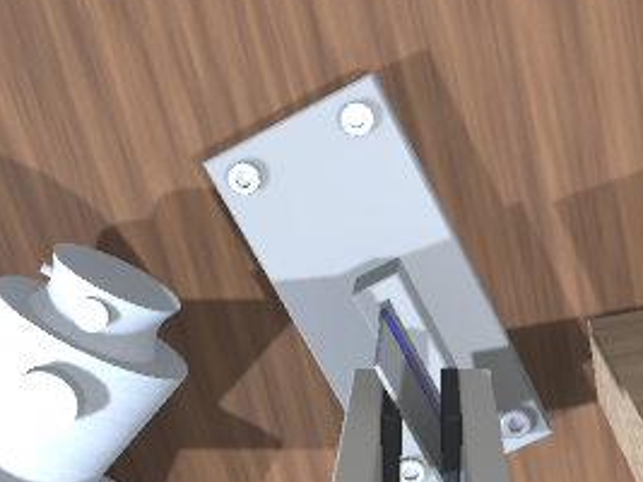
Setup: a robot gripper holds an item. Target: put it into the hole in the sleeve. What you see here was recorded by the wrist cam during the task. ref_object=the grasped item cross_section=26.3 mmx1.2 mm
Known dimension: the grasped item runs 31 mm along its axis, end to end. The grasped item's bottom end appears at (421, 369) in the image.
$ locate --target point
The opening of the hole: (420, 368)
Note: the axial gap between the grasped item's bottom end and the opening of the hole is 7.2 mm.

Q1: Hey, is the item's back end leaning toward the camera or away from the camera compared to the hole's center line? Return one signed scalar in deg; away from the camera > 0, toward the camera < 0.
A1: 0
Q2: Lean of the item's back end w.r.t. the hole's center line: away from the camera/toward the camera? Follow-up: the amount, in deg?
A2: 0°
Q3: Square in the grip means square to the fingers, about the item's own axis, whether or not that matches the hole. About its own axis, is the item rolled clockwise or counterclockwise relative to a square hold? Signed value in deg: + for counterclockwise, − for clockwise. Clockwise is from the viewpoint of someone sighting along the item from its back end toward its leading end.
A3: 27
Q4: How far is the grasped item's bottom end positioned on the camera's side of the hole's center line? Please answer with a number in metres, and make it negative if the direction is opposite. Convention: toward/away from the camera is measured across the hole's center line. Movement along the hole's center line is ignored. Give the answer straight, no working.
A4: 0.0024
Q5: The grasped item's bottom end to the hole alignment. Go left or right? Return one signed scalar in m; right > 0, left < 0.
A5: -0.0002
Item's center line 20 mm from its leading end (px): (421, 415)
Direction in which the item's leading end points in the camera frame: [0.00, -0.32, 0.95]
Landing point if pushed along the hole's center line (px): (421, 355)
